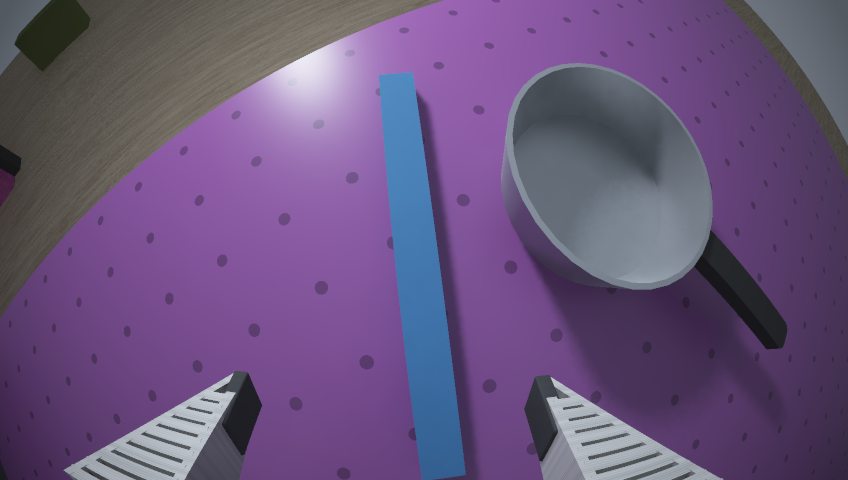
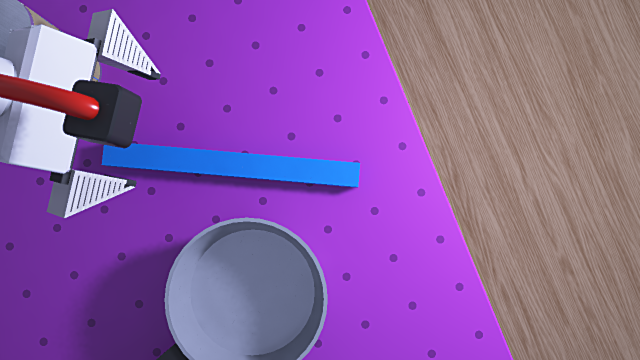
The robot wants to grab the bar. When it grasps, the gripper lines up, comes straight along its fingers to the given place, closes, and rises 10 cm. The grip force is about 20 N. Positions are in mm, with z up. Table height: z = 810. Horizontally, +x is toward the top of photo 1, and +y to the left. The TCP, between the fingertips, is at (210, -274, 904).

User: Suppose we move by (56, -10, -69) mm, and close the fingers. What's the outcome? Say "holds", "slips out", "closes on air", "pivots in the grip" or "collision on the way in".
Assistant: closes on air

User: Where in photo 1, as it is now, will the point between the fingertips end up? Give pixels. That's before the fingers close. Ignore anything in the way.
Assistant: (418, 263)

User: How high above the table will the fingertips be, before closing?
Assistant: 25 mm
